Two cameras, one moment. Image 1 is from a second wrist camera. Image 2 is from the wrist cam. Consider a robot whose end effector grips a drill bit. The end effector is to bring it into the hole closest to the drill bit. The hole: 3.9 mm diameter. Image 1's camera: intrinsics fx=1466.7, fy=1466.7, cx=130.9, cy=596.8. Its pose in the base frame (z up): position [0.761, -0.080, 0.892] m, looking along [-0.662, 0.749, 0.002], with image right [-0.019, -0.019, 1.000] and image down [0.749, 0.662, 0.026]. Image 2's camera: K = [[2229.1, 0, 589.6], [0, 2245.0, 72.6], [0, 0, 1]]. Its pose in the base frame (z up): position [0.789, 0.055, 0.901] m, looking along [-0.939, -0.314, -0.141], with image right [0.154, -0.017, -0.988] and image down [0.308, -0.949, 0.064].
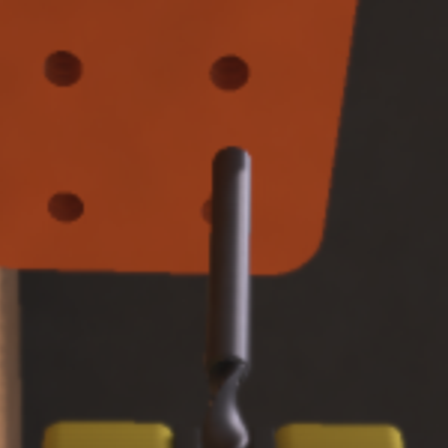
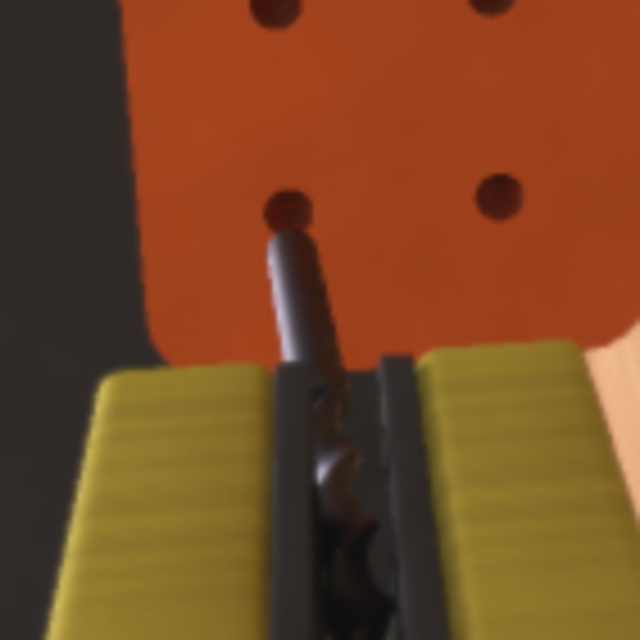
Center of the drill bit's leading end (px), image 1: (231, 160)
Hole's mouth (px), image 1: (229, 73)
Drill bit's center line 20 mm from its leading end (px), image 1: (228, 304)
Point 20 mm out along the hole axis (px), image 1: (234, 201)
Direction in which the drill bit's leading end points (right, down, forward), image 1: [0.06, -0.79, 0.62]
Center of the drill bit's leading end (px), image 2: (292, 250)
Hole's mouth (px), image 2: (289, 212)
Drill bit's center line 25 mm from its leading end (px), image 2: (318, 385)
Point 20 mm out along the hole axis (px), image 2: (296, 306)
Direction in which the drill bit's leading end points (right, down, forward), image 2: [-0.19, -0.25, 0.95]
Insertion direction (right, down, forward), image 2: [-0.15, -0.25, 0.95]
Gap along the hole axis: 12.3 mm
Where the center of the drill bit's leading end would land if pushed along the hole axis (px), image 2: (288, 197)
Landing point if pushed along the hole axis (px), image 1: (228, 85)
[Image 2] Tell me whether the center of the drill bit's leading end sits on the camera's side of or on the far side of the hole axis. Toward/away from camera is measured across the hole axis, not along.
Camera's side
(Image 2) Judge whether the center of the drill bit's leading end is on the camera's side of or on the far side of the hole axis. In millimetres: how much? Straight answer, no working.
Camera's side, 1.3 mm
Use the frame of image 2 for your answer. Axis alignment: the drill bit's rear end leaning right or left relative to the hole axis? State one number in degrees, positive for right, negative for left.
2.1
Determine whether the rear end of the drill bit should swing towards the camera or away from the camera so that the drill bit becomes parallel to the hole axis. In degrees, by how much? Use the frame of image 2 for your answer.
Away, 0.2 degrees
